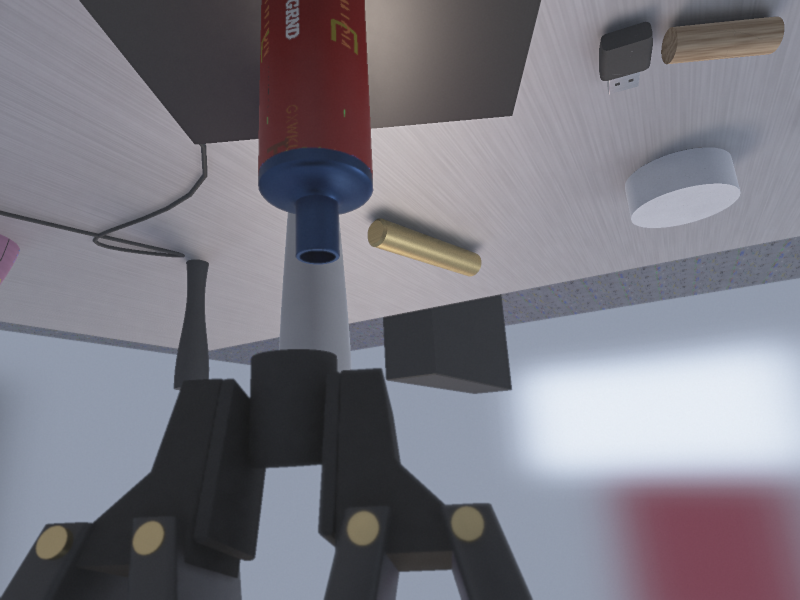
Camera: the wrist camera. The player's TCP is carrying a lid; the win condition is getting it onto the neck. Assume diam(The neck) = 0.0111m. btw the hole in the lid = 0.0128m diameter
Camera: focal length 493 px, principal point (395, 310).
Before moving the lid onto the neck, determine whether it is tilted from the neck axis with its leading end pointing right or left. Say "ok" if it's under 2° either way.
ok
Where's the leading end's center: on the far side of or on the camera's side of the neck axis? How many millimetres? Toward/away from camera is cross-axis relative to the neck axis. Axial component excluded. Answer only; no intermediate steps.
camera's side, 17 mm
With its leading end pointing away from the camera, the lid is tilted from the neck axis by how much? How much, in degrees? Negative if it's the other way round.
0
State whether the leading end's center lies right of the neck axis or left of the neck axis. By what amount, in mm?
left, 5 mm
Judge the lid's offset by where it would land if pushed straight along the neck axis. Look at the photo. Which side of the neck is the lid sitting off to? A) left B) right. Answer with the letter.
A
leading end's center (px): (294, 356)
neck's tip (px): (317, 257)
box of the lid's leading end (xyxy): [250, 348, 336, 363]
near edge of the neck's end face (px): (318, 248)
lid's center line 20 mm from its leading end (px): (294, 458)
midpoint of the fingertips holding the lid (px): (296, 399)
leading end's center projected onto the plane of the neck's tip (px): (294, 228)
